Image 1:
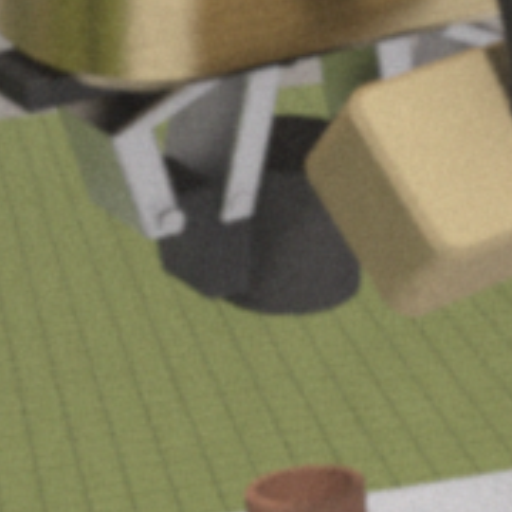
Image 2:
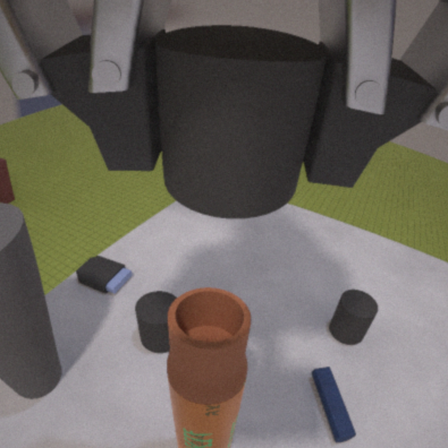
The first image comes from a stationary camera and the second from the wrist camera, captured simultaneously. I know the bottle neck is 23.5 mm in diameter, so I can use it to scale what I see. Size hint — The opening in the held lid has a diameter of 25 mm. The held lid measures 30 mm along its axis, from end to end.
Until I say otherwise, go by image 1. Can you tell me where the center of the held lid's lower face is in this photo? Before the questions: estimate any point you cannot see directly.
(285, 283)
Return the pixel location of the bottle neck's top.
(304, 484)
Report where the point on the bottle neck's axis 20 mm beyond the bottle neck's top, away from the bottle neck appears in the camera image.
(296, 386)
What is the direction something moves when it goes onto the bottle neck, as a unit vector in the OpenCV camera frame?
[0.05, 0.98, 0.19]
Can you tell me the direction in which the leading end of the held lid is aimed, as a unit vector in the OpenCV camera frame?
[-0.10, 0.93, 0.35]
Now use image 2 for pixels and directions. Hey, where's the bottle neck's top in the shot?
(209, 314)
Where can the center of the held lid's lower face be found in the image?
(230, 174)
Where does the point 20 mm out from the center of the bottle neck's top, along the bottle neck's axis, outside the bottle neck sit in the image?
(213, 257)
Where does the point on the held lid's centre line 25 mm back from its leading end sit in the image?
(239, 63)
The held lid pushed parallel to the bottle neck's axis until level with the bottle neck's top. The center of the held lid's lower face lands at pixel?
(219, 305)
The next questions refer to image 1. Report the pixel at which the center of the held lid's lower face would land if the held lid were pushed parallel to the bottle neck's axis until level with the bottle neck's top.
(303, 476)
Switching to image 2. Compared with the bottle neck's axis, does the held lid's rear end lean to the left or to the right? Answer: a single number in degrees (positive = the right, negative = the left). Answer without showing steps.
-1
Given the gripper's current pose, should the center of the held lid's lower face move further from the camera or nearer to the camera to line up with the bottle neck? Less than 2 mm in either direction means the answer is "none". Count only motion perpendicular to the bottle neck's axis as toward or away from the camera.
Nearer
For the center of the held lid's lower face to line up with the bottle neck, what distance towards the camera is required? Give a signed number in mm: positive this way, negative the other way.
4.0
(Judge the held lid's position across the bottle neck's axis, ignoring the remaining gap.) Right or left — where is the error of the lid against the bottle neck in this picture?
Right
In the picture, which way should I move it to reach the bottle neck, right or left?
left
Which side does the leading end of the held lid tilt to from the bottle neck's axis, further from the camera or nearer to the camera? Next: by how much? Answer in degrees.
Further, 13°
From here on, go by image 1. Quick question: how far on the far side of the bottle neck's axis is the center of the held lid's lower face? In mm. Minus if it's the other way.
4.8
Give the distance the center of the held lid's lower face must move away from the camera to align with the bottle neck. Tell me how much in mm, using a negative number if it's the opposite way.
-4.8
